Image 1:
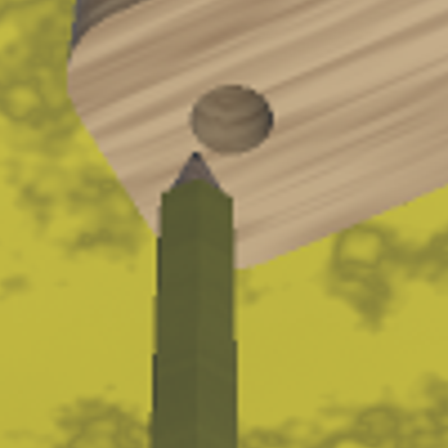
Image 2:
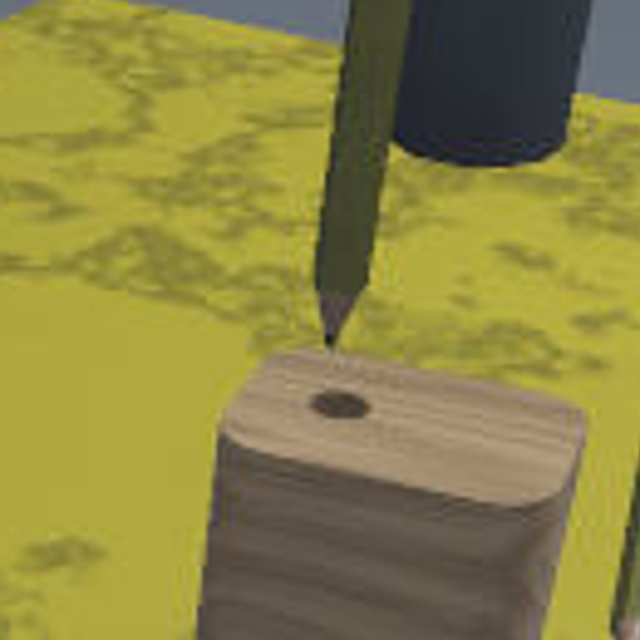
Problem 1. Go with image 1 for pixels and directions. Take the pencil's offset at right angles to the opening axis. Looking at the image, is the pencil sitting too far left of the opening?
Yes
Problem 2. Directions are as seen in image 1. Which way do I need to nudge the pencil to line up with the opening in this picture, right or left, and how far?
Right, 3 mm
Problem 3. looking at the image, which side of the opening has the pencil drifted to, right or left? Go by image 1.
left
